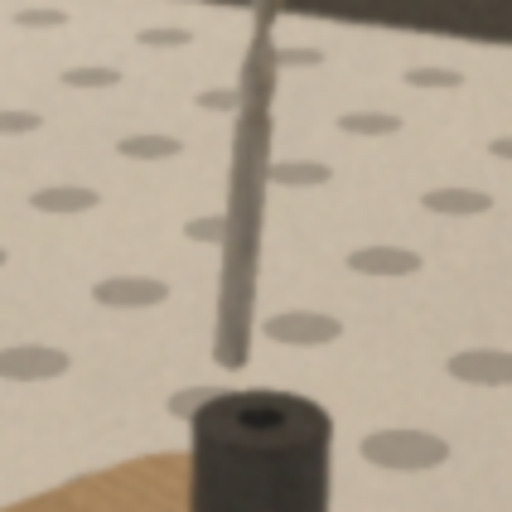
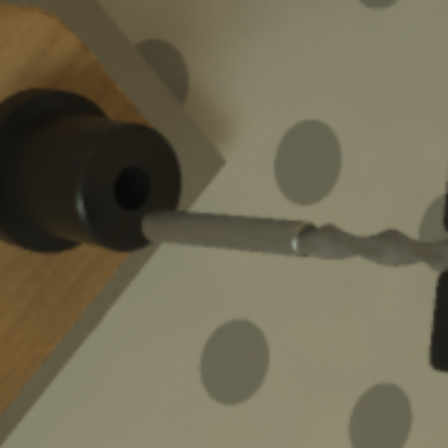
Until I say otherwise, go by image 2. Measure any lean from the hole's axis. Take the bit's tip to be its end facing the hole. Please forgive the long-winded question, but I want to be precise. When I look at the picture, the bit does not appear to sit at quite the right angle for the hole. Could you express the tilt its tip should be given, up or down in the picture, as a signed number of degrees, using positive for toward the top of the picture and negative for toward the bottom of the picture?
+5°
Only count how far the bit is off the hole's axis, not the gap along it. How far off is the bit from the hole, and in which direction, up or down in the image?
2.9 mm down
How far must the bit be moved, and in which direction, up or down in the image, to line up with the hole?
2.9 mm up
